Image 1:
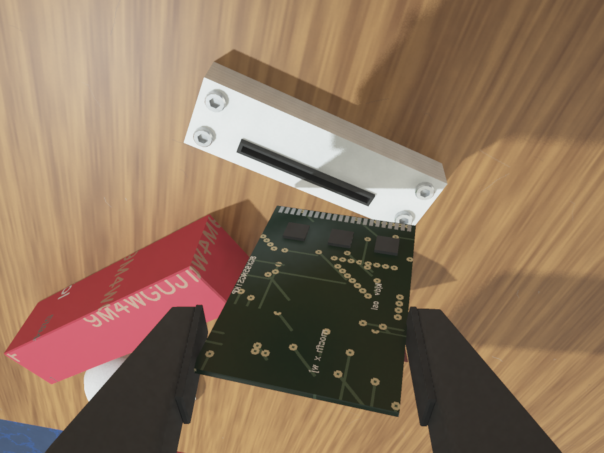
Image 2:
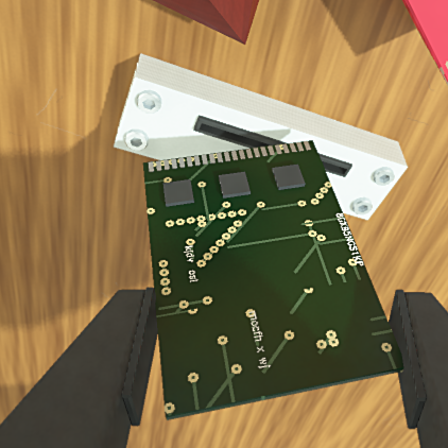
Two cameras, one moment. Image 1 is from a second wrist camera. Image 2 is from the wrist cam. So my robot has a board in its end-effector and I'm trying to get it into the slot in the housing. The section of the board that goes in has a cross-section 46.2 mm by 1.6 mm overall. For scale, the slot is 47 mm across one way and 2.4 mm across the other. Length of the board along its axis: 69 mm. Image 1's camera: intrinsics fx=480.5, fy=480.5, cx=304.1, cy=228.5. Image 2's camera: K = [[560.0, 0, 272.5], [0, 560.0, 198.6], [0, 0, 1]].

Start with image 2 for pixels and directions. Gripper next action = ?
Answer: Tilt the board's rear end 9 degrees left and 4 degrees towards the camera, pivoting on its leading end. Twist it 23 degrees clockwise, as seen from its rear end. Shift the board 13.0 mm right and 8.5 mm away from the camera. Then slide it straight in.
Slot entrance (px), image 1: (307, 175)
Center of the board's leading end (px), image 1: (344, 216)
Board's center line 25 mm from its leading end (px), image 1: (330, 264)
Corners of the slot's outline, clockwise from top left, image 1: (242, 145), (370, 198), (367, 203), (240, 151)
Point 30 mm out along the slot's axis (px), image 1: (299, 232)
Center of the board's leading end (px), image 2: (230, 152)
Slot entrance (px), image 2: (276, 150)
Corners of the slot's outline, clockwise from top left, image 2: (201, 123), (347, 169), (343, 174), (198, 129)
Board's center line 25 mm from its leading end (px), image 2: (247, 220)
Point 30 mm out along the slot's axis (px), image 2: (283, 221)
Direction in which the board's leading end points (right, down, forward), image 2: [-0.21, -0.71, 0.67]
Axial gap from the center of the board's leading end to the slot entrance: 11.0 mm
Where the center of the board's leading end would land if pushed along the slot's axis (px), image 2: (229, 128)
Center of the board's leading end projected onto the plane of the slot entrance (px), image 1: (344, 197)
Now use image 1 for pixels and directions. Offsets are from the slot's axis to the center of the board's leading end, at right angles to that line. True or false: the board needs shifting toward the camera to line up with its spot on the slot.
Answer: True
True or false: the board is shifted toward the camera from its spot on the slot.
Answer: False
